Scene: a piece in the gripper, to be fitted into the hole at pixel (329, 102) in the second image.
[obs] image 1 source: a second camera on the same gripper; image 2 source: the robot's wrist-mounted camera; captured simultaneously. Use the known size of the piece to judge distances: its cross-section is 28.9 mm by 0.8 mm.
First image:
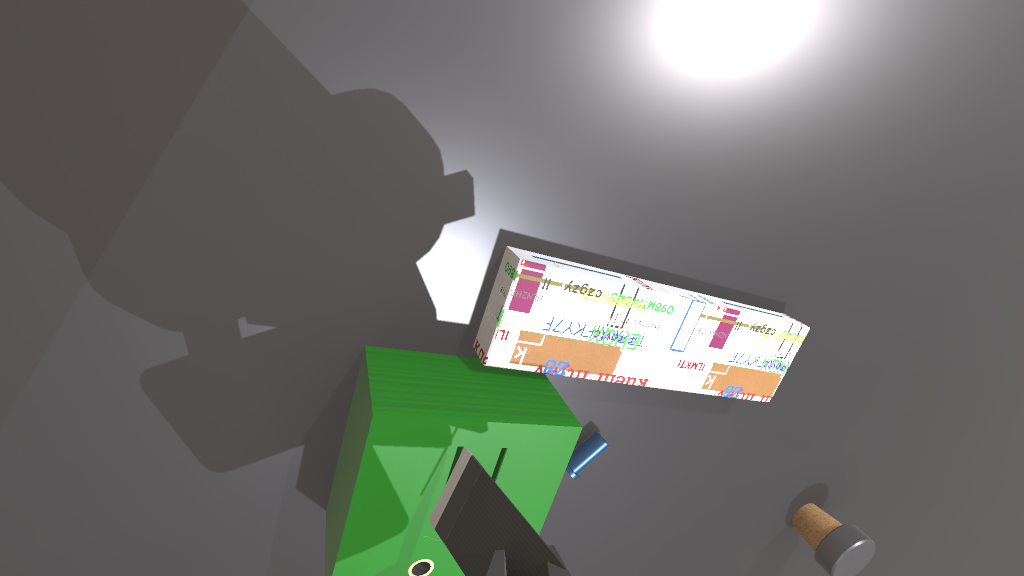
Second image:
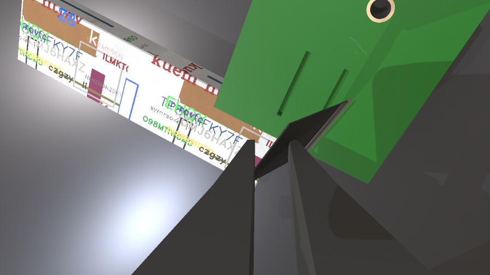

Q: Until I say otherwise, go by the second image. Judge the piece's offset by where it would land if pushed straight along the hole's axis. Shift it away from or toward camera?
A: Toward
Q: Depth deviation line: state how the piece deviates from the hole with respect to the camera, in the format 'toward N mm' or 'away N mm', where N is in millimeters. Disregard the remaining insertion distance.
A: away 6.7 mm
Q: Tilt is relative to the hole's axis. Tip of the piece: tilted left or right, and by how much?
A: Right by 20°
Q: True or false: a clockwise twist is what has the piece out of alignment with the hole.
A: True
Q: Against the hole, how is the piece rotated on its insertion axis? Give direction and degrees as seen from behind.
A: Clockwise 10°
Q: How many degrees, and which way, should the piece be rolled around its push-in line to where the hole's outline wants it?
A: 10° counterclockwise.
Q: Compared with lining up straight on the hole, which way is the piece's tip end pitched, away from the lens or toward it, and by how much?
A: Away from the lens, 5°
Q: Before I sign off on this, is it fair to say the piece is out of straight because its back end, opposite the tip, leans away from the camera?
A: No
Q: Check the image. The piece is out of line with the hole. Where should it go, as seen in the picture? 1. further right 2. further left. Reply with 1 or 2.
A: 2
